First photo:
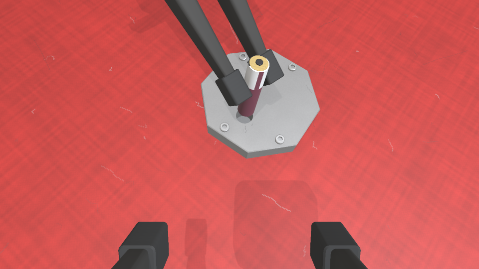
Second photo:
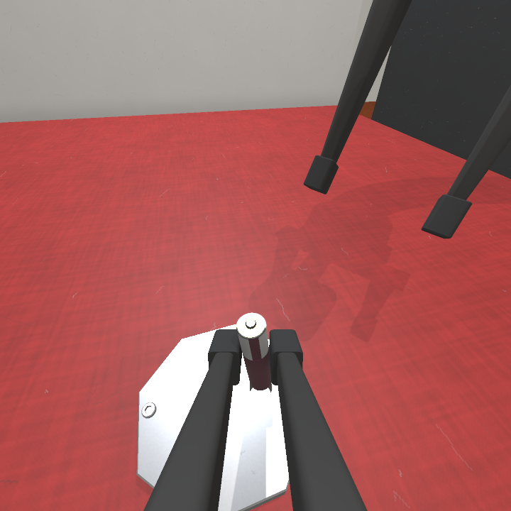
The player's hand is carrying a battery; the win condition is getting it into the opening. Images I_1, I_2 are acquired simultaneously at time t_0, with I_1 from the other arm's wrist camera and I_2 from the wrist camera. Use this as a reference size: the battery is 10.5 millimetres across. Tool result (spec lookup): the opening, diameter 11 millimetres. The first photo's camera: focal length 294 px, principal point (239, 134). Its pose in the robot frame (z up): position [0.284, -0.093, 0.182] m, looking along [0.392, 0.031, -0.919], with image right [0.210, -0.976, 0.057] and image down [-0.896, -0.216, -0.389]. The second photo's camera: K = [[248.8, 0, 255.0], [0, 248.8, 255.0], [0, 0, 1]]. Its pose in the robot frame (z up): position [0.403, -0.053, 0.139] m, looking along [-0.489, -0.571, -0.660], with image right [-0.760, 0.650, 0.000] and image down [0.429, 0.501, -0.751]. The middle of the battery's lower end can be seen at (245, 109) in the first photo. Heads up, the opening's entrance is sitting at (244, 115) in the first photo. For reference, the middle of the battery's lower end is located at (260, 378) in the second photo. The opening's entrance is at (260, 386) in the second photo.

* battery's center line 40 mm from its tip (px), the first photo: (257, 68)
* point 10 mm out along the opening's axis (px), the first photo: (245, 108)
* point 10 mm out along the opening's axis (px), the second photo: (261, 377)
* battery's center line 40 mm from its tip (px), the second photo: (252, 331)
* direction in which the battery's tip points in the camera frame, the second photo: [0.09, 0.75, 0.66]
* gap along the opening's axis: 8.7 mm
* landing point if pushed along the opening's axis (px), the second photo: (260, 386)
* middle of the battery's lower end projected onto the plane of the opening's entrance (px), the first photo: (244, 115)
